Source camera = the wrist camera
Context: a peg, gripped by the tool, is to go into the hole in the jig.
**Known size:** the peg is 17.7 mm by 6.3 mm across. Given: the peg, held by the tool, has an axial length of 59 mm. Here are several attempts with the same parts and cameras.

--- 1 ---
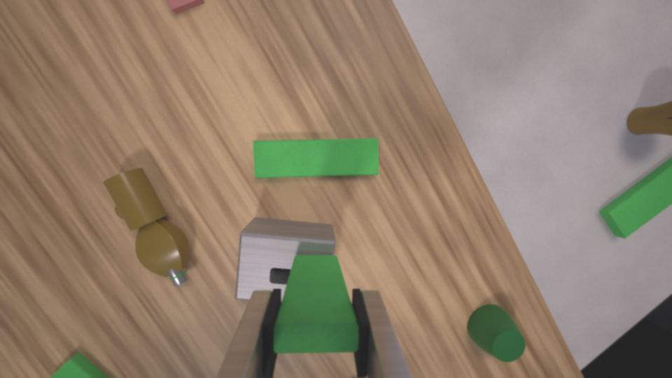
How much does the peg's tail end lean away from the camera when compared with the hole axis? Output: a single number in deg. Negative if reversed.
-6

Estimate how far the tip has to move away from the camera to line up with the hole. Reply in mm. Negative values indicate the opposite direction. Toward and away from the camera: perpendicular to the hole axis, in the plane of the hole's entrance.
7.8
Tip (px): [316, 263]
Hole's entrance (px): [291, 277]
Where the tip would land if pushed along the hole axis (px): [316, 261]

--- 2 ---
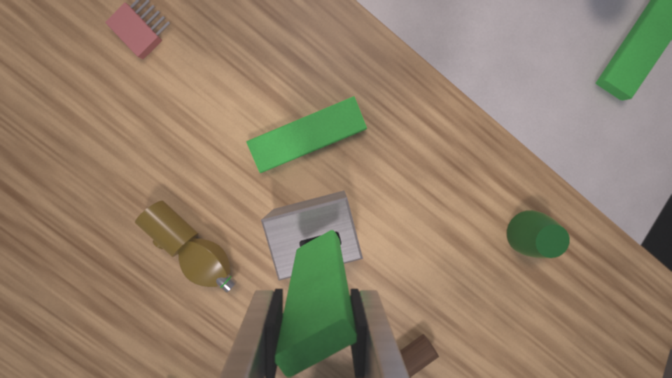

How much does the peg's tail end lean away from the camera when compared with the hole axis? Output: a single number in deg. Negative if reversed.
4

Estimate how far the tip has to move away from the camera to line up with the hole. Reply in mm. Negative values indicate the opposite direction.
1.9
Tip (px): [317, 245]
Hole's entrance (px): [320, 243]
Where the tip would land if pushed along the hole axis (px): [318, 238]

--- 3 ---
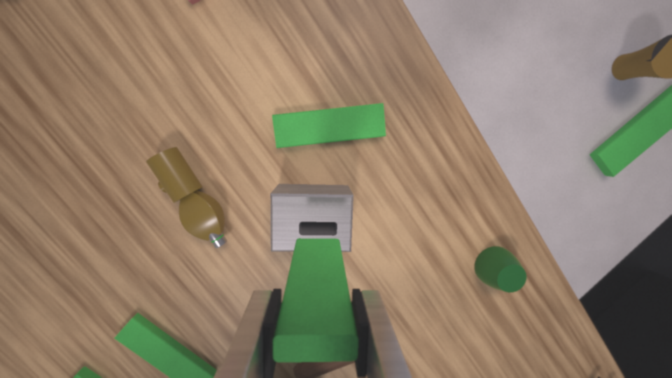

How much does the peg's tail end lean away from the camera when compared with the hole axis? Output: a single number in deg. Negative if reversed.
0

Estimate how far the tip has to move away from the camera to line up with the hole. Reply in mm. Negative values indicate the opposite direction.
0.0
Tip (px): [317, 245]
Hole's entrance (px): [318, 228]
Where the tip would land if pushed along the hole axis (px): [318, 228]

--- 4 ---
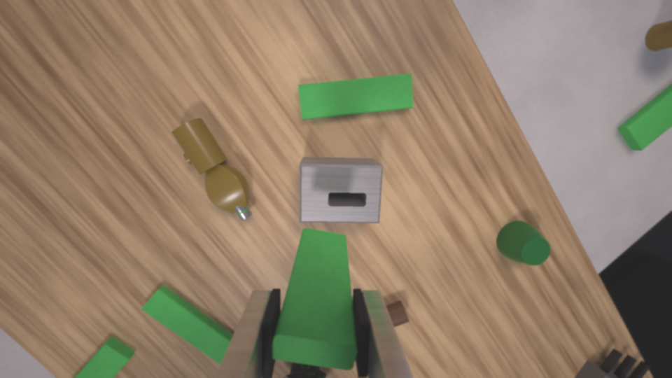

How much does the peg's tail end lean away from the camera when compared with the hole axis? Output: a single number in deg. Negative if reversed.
1

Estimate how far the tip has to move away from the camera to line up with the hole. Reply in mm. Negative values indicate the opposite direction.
-7.5
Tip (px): [323, 238]
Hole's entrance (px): [347, 199]
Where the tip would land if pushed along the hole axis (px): [323, 218]

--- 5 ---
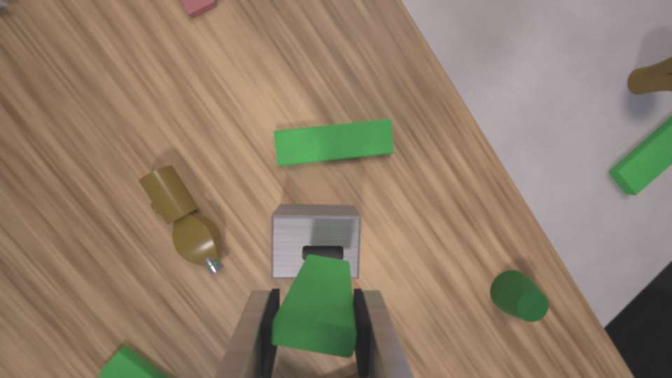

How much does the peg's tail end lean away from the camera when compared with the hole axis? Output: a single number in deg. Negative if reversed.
-7

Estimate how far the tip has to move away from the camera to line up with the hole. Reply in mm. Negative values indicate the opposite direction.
-1.6
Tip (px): [327, 265]
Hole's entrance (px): [323, 253]
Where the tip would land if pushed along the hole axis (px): [326, 256]

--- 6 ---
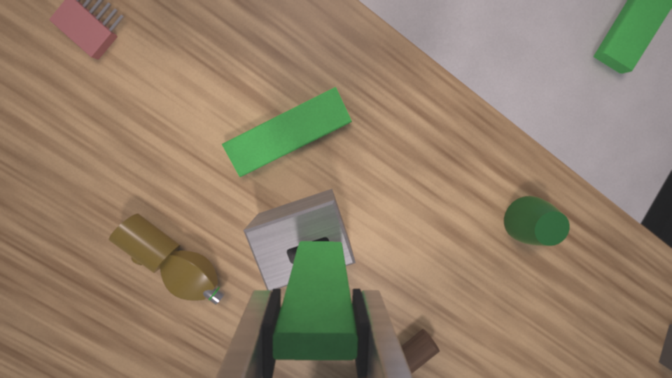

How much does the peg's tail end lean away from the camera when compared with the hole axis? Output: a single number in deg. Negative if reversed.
-1

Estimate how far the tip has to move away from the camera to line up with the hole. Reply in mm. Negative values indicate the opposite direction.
1.7
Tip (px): [320, 248]
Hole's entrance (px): [309, 250]
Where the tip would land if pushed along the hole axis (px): [320, 247]
